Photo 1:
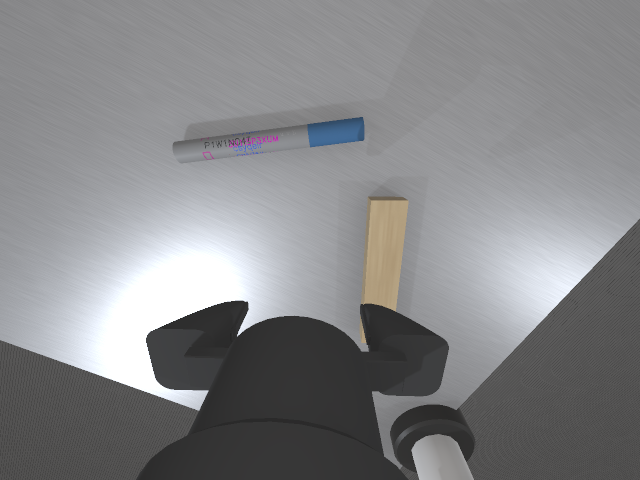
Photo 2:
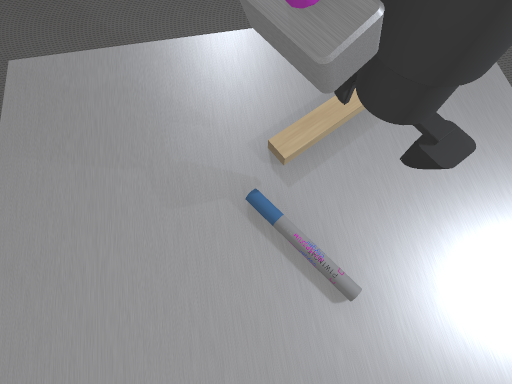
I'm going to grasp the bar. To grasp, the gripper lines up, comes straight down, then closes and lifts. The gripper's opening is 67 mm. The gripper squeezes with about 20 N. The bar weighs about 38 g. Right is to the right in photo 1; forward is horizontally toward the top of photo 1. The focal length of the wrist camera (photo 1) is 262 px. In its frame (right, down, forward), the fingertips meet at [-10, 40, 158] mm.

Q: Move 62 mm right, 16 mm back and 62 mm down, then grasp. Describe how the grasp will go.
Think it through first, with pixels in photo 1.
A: Open fingertips: [343, 280] and [422, 281]
Their height above the table: 20 mm
Way in: clear.
Between the pads: nothing. They close 4 mm short of it.
Answer: The fingers miss it, and close on air.

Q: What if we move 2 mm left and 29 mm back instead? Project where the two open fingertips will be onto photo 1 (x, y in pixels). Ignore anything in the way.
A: [249, 344] and [354, 346]

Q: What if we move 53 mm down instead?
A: [266, 267] and [351, 269]

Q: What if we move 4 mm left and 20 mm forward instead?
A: [239, 275] and [355, 278]

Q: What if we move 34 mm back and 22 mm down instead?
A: [261, 328] and [353, 330]

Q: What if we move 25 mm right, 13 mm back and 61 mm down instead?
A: [299, 277] and [379, 278]

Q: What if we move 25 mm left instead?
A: [207, 304] and [317, 307]

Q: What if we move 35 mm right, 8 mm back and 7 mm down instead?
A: [307, 310] and [413, 312]

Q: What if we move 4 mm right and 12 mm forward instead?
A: [252, 287] and [367, 290]
